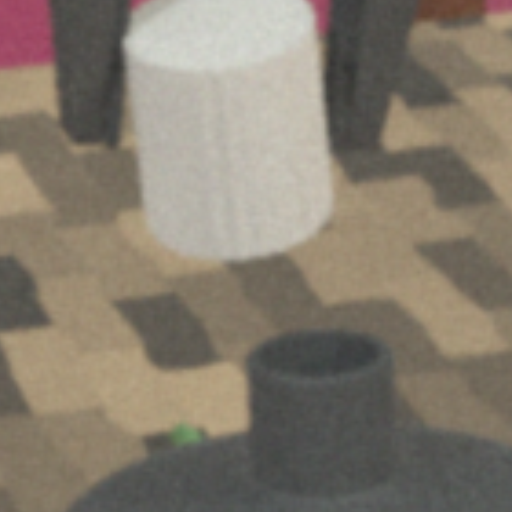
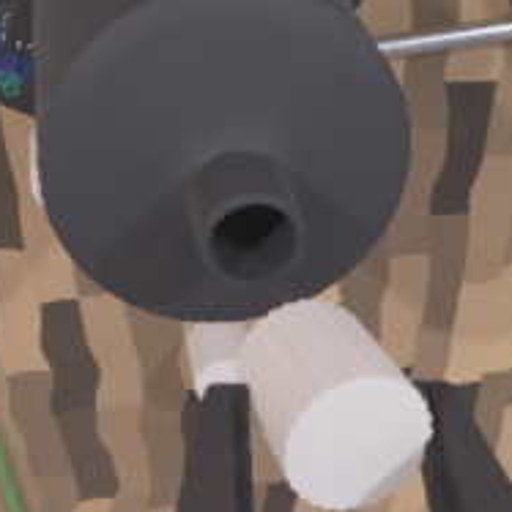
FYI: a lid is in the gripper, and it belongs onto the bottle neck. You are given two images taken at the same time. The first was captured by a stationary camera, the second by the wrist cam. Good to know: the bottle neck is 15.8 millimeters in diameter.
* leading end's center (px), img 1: (239, 210)
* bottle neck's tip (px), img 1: (319, 353)
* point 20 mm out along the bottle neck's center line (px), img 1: (312, 174)
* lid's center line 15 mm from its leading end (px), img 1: (225, 89)
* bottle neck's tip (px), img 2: (253, 243)
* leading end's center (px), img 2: (302, 362)
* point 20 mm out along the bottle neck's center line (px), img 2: (280, 327)
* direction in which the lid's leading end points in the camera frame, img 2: [-0.32, -0.50, 0.80]
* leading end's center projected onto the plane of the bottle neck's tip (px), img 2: (285, 311)
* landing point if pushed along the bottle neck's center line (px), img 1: (245, 320)
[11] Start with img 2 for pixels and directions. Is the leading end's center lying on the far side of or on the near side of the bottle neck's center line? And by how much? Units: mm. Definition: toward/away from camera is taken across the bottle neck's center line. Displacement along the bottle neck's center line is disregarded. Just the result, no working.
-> 13.6 mm to the far side
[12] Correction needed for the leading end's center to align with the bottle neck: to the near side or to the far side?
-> near side
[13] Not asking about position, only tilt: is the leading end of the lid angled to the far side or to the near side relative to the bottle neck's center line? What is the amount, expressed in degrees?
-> 9° to the far side
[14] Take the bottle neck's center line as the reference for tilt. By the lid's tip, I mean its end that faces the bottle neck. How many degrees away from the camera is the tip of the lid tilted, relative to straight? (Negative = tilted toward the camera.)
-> 9°
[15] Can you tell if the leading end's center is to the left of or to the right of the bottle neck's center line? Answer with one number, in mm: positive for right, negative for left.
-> 1.4
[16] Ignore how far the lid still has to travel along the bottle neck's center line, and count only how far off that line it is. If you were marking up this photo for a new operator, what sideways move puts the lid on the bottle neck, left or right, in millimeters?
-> Left, 1.4 mm
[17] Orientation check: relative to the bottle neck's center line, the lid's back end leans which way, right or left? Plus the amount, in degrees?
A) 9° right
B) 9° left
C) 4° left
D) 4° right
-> A
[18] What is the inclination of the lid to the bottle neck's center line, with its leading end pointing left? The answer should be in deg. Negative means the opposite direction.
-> 9
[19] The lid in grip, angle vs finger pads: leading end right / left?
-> left
